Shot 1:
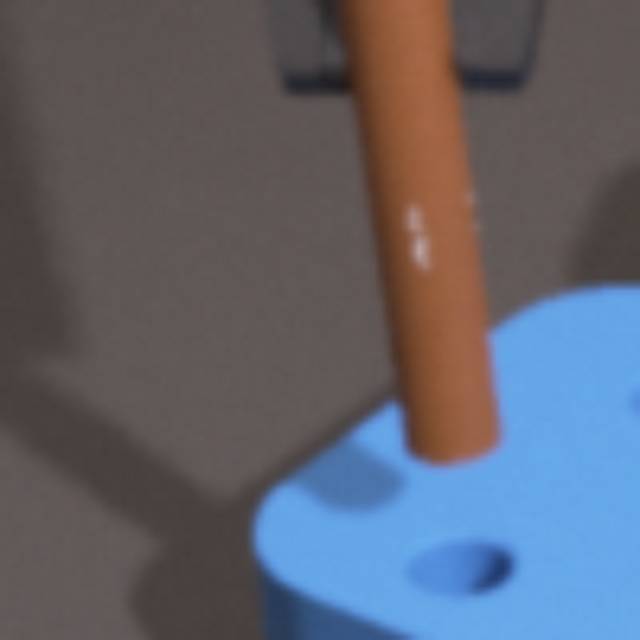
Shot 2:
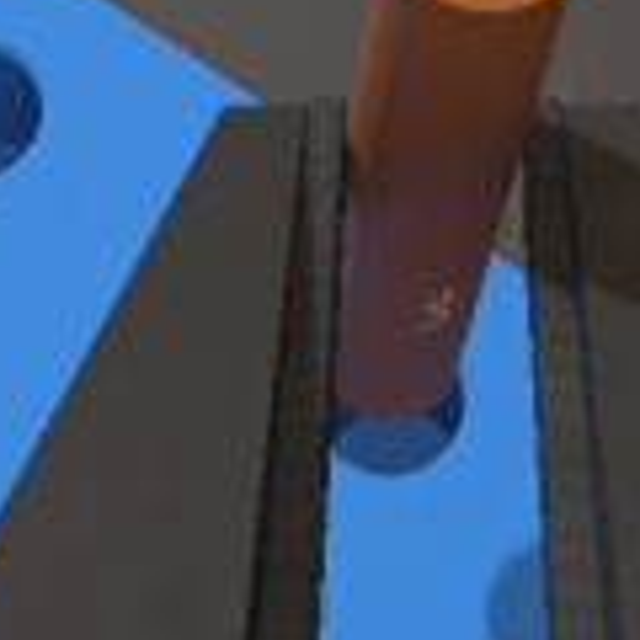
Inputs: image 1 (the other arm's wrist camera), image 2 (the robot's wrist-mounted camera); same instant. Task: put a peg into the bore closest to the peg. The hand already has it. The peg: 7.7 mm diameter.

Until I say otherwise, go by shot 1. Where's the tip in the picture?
[453, 441]

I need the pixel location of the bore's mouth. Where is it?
[460, 564]

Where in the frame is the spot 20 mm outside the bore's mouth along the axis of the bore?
[447, 337]

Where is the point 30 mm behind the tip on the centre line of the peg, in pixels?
[402, 68]

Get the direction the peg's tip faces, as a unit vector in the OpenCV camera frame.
[0.13, 0.76, 0.64]

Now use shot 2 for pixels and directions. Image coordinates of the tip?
[389, 345]

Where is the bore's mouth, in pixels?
[390, 397]

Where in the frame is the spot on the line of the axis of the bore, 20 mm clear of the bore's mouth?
[386, 264]

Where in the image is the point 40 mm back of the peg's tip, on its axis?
[451, 69]

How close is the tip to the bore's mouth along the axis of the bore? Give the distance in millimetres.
11 mm

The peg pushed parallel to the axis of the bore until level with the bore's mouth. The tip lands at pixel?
[391, 412]

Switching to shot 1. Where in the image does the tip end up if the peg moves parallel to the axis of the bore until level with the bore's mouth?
[460, 558]

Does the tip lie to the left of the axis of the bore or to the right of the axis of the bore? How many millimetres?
0 mm

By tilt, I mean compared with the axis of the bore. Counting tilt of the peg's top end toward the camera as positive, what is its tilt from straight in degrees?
-4°

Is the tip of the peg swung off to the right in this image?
Yes.

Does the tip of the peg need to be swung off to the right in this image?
No.
